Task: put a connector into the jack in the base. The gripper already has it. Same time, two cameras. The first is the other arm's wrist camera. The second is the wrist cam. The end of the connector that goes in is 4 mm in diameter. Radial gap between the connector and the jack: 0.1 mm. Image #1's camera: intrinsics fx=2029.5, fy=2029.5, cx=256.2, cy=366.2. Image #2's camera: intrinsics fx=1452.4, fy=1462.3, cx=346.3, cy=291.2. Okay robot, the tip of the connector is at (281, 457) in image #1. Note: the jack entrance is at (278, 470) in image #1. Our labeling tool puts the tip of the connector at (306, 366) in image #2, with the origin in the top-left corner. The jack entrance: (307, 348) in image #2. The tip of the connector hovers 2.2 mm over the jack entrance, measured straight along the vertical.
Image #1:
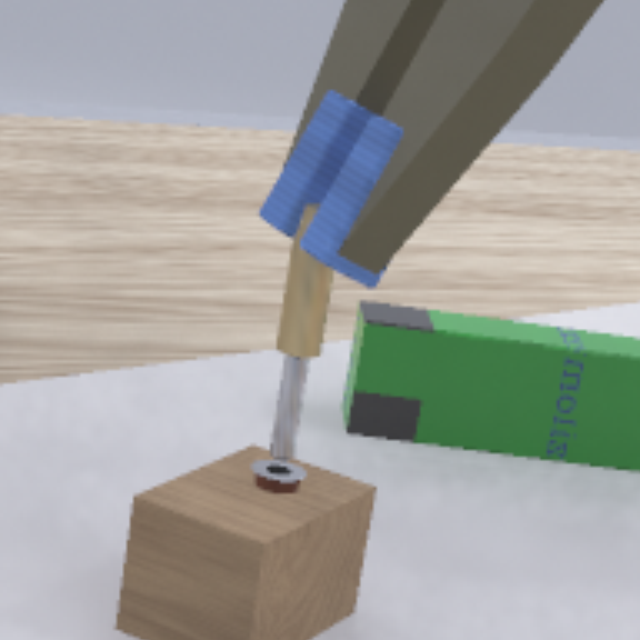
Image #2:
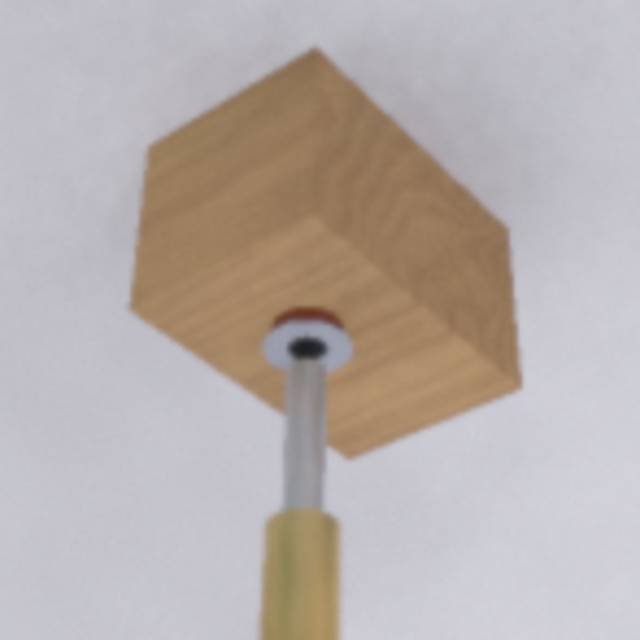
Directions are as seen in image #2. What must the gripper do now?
It's lined up and straight, so push it straight in.
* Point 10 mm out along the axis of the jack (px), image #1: (288, 411)
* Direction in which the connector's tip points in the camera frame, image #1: [-0.14, 0.94, 0.29]
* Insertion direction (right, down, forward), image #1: [-0.15, 0.94, 0.30]
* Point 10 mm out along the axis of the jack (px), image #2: (305, 433)
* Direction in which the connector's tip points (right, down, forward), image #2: [0.00, -0.79, 0.62]
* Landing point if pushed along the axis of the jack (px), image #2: (307, 348)
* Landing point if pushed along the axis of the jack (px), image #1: (279, 470)
